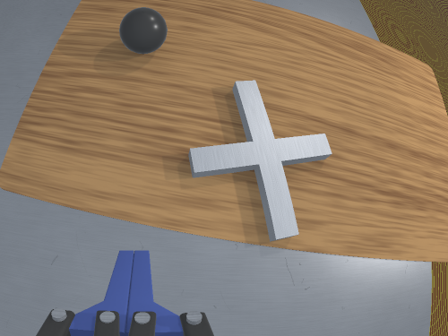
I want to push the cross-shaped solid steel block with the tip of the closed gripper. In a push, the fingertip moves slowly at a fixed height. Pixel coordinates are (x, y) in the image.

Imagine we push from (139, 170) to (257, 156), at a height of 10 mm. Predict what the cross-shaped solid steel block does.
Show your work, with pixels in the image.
In the image, it goes mostly right.
The center of mass is at (264, 154).
The push's line passes through the center of mass.
Pushing right, through the center of mass, slides it with almost no turn.
Answer: It slides along with almost no turn.
